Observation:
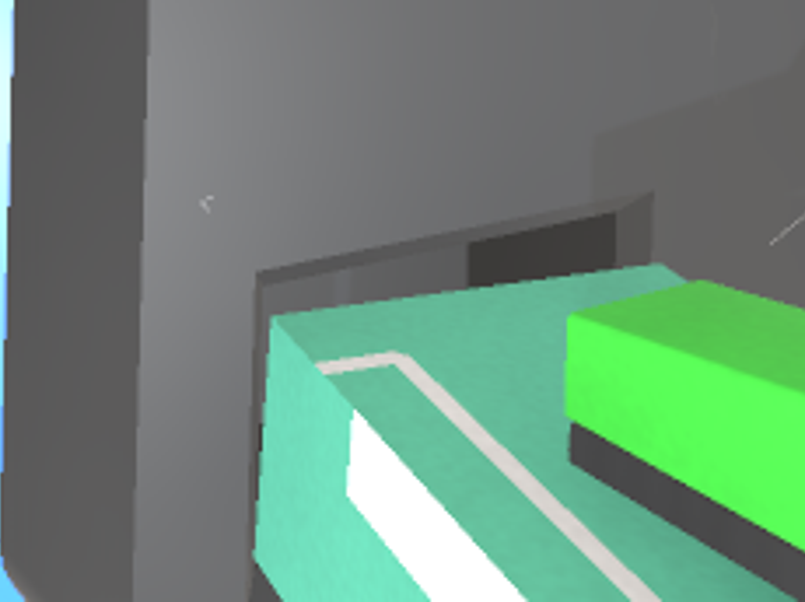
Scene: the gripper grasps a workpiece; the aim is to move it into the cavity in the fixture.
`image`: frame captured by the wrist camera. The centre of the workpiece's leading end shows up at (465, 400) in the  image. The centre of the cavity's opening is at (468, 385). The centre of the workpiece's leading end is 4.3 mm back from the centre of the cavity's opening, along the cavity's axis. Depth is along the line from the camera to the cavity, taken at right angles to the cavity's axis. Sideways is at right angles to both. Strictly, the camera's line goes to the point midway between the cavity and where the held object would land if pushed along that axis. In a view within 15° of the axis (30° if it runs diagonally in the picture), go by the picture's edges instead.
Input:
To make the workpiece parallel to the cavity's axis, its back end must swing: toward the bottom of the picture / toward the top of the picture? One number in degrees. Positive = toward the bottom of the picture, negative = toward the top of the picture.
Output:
-9

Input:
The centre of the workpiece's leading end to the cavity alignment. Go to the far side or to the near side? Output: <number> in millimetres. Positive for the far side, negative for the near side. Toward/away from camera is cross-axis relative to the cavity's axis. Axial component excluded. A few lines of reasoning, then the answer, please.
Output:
Leading end at (465, 400), cavity at (468, 385)
Gap along the axis ≈ 4.3 mm
Pushed straight in, it lands at (425, 376)
Its miss has a component of 42.5 px to the near side
Scale that way ≈ 9.99 px/mm
Offset = 42.5 / 9.99 = 4.3 mm
Answer: +4.3

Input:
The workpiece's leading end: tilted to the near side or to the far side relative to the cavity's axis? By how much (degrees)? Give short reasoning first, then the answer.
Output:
If it were straight, the workpiece would be seen about 47° from end-on
It's seen about 42° from end-on
Its back end leans 47 - 42 = 5° to the near side, so its leading end points to the far side
Answer: Far side, 5 degrees
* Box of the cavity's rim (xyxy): [270, 218, 635, 583]
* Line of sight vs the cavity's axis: 47 degrees
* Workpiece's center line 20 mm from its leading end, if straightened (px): (692, 535)
